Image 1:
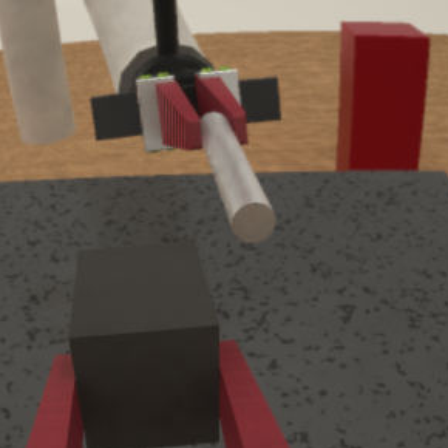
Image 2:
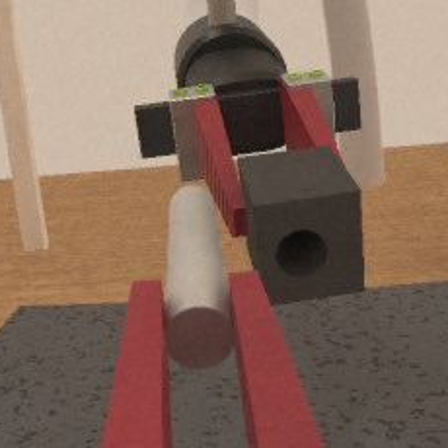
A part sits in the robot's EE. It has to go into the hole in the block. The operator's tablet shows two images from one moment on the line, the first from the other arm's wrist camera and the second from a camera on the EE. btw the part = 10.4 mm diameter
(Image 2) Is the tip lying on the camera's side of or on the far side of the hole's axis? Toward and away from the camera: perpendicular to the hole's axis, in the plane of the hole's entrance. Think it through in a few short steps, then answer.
Image 2: tip at (192, 207), hole at (301, 254)
Image 1: tip at (253, 223), hole at (151, 300)
Let g be the gap along the axis, d the offset away from image 2's camera, and s the offset to the right in image 2
s ≈ -21.8 mm
In image 2 it looks -19.7 mm out along the axis: 0.46 g + 0.88 d + 0.11 s = -19.7
In image 1 it looks 14.6 mm out along the axis: 0.5 g - 0.85 d + 0.17 s = 14.6
Solving: g = 1.7 mm, d = -20.5 mm
=> camera's side

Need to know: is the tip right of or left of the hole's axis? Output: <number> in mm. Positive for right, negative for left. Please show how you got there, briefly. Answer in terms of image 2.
Tip at (192, 207), hole at (301, 254)
Gap along the axis ≈ 1.7 mm
Pushed straight in, it lands at (192, 204)
Its miss has a component of 91.6 px left
Scale that way ≈ 4.21 px/mm
Offset = 91.6 / 4.21 = 21.8 mm
=> -21.8

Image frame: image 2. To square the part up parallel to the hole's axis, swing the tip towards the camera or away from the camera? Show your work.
Tip at (192, 207)
50 mm back along its center line: (197, 292)
If it were straight, that would be at (206, 315)
The difference has a component of 24.8 px towards the camera
At about 5.13 px/mm, that's 24.8 / 5.13 = 4.8 mm
Its back end leans asin(4.8 / 50) = 6° that way, so its tip points away from the camera
=> towards
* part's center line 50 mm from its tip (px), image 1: (221, 146)
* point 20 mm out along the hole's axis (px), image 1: (147, 262)
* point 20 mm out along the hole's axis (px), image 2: (317, 292)
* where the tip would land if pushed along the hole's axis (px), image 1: (255, 225)

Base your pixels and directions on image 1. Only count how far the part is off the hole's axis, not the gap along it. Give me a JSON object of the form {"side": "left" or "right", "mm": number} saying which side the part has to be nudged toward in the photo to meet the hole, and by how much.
{"side": "left", "mm": 28.0}

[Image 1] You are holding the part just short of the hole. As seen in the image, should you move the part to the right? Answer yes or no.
No

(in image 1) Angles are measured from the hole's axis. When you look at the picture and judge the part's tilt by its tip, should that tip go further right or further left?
The tip should go further right.

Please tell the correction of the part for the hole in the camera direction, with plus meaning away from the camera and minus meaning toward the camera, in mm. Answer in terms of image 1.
+10.6 mm

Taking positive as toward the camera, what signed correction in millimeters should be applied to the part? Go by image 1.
-10.6 mm
